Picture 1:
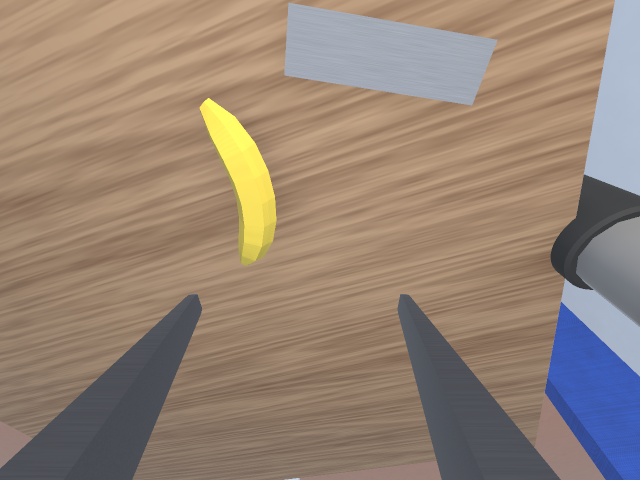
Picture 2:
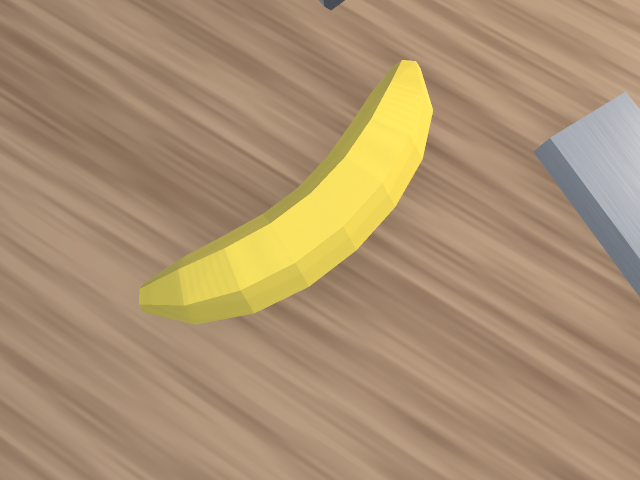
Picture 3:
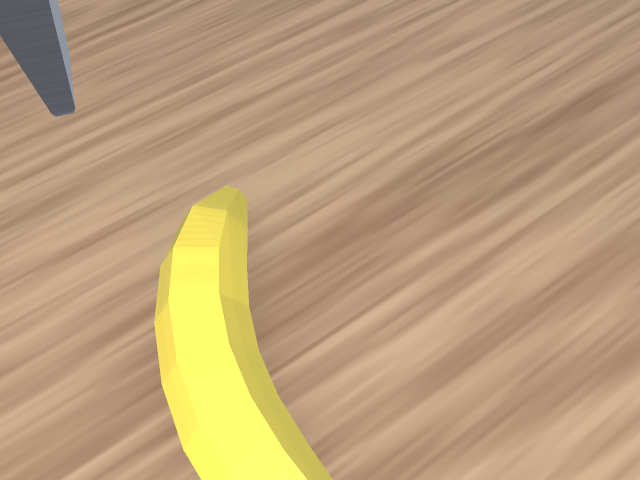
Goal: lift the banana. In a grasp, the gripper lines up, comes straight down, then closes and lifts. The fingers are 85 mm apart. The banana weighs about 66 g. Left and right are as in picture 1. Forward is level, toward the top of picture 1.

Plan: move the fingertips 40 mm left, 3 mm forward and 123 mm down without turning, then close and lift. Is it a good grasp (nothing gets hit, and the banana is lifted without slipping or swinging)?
Yes

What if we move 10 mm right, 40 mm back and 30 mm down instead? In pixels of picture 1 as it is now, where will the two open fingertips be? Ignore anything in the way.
(251, 313) and (392, 313)

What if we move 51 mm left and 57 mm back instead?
(130, 378) and (287, 378)

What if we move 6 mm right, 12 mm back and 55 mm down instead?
(247, 252) and (384, 251)

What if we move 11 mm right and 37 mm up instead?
(188, 388) and (463, 388)

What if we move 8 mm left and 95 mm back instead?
(223, 414) and (362, 415)

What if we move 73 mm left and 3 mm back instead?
(34, 305) and (229, 305)

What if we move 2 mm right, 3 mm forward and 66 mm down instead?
(242, 222) and (377, 221)
